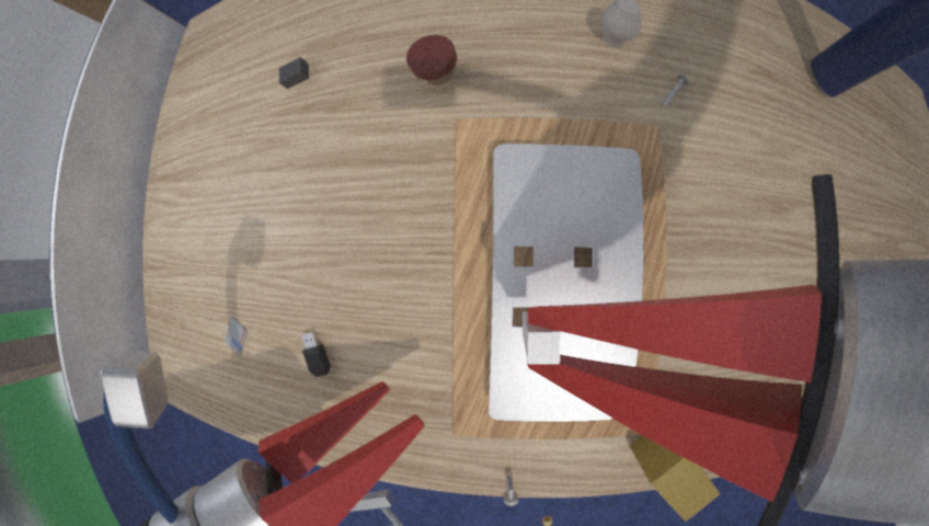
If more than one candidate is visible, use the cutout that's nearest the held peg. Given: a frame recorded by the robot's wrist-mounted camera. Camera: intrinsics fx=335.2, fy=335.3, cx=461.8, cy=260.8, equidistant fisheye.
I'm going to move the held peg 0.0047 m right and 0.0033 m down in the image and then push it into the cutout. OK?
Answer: No. That move goes the wrong way. Shift the held peg 0.0047 m left and 0.0033 m down in the image. Then push it straight in.
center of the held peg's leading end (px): (533, 323)
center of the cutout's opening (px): (522, 317)
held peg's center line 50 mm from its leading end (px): (543, 345)
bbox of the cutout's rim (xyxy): [512, 307, 532, 327]
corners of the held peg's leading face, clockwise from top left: (522, 311), (545, 311), (544, 334), (522, 334)
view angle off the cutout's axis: 10.8°
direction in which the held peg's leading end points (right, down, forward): [0.14, 0.01, 0.99]
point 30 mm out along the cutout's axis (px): (524, 327)
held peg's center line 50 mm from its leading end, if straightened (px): (542, 349)
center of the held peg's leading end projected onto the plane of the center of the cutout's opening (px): (529, 312)
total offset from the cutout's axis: 0.0058 m
